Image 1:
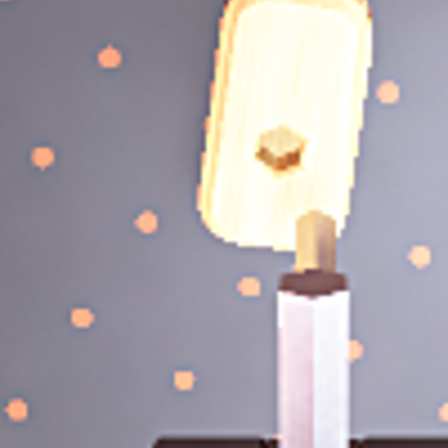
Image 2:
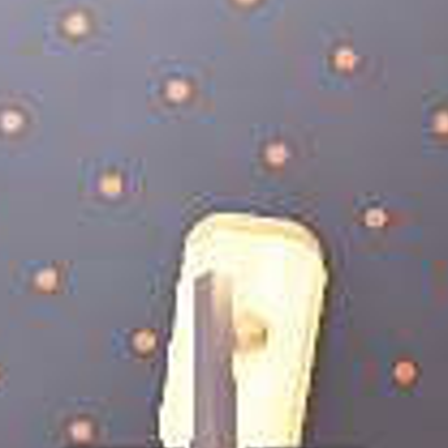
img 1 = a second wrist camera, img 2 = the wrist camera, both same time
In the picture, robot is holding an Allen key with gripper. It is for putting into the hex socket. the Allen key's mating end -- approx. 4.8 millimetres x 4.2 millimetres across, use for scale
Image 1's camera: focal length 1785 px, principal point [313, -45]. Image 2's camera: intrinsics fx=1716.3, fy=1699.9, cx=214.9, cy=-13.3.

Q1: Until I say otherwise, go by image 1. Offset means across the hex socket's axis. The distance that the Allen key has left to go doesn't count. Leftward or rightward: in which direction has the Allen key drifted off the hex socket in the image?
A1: Rightward
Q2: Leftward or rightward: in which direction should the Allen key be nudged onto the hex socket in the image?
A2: Leftward
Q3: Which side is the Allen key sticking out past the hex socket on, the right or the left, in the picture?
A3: right
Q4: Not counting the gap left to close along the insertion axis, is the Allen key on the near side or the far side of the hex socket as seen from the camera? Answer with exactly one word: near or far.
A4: far
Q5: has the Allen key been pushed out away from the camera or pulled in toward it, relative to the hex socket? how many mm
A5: pushed out away from the camera, 7.2 mm
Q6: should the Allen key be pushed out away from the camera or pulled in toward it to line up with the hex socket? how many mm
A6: pulled in toward the camera, 7.2 mm
